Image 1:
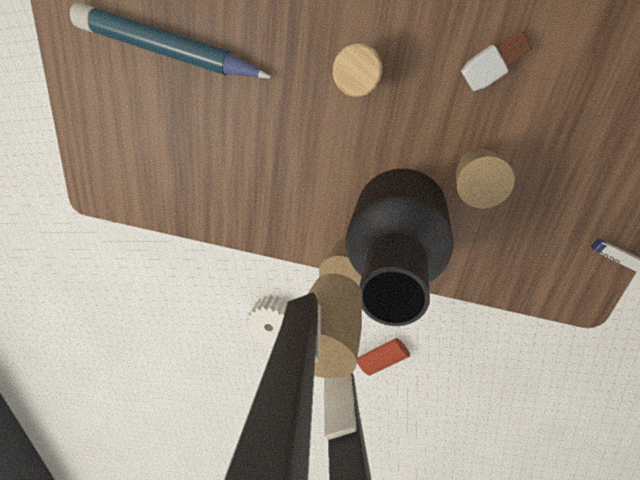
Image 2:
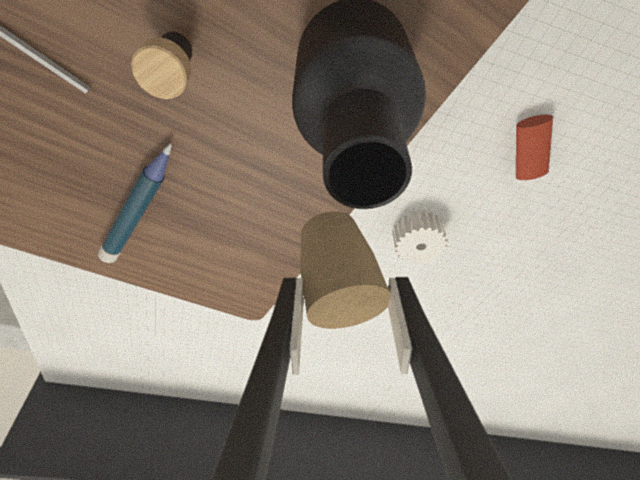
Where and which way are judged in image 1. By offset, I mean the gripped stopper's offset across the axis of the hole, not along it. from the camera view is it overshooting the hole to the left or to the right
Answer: to the left

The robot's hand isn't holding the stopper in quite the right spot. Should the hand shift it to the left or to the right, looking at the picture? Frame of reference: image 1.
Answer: It should shift it to the right.

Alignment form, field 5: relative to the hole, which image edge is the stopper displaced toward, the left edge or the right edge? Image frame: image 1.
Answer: Left edge

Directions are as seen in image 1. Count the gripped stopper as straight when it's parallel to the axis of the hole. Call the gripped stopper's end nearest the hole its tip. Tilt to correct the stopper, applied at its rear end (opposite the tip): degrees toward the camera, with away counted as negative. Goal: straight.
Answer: 14°

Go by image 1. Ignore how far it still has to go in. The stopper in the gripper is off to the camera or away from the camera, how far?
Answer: To the camera, 3 mm.

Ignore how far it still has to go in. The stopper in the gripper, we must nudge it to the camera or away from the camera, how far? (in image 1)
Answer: Away from the camera, 3 mm.

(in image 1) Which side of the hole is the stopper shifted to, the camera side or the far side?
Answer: The camera side, 3 mm.
